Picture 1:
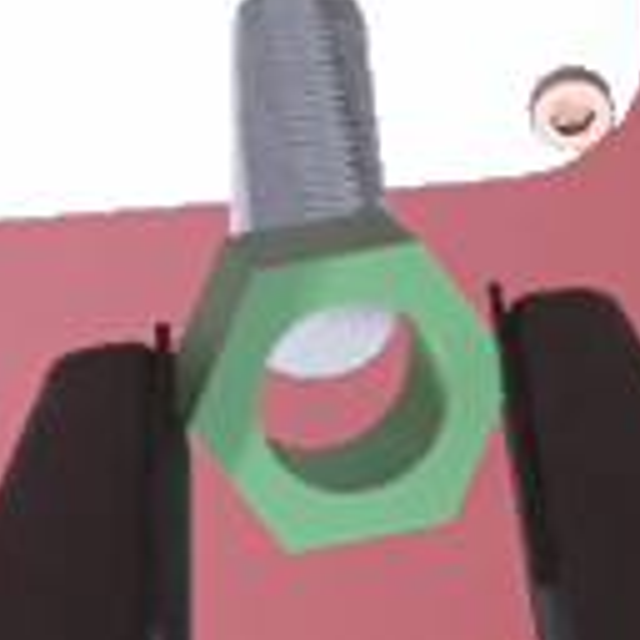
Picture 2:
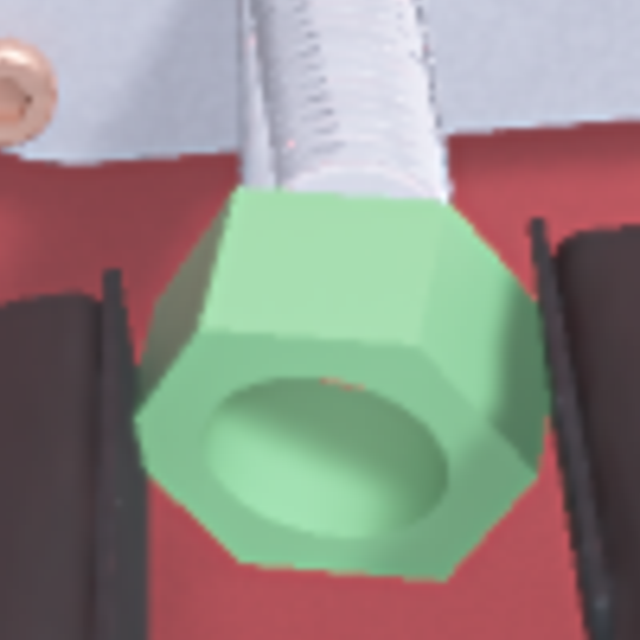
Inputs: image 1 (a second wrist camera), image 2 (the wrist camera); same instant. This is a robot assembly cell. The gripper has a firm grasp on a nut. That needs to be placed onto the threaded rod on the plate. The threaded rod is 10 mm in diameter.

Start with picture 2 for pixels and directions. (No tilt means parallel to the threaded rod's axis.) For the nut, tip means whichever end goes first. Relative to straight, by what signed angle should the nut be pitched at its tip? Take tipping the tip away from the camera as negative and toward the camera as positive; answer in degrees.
-16°
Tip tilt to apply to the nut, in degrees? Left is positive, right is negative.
+13°
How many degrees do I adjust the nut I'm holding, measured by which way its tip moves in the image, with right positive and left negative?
-13°
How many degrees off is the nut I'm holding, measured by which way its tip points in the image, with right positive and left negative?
13°
